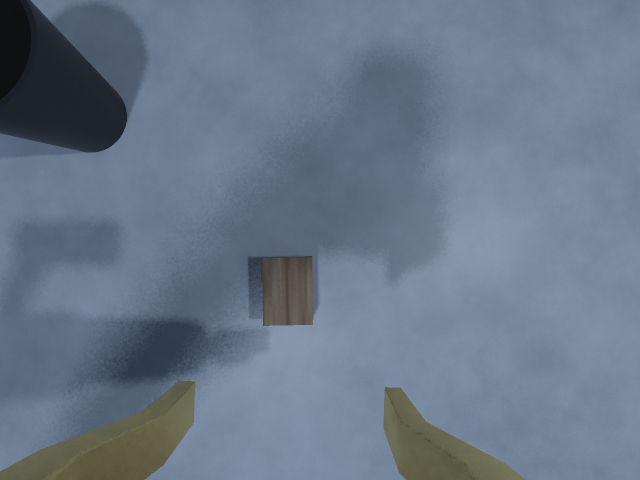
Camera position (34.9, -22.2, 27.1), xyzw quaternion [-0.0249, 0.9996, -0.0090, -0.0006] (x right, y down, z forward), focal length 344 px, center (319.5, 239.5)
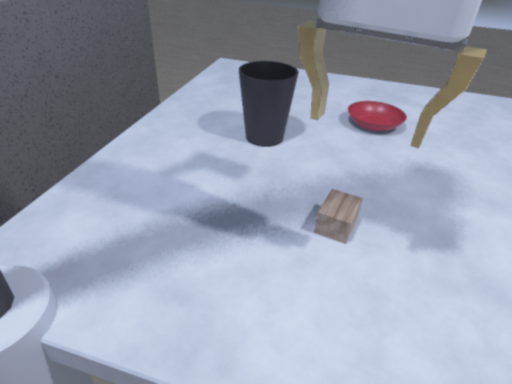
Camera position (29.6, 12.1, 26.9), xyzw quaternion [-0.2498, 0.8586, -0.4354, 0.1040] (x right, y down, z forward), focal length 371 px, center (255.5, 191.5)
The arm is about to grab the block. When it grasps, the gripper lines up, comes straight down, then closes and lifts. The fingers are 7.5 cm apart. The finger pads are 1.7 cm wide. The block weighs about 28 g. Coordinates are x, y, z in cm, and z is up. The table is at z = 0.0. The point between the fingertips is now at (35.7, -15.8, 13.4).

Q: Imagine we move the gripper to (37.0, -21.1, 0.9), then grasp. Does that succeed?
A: Yes

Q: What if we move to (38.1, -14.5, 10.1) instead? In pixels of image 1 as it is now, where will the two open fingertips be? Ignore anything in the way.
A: (170, 396) and (323, 400)

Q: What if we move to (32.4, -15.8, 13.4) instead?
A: (278, 406) and (467, 412)

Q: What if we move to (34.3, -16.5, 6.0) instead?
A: (262, 337) and (385, 341)

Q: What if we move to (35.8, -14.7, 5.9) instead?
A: (236, 365) and (358, 368)
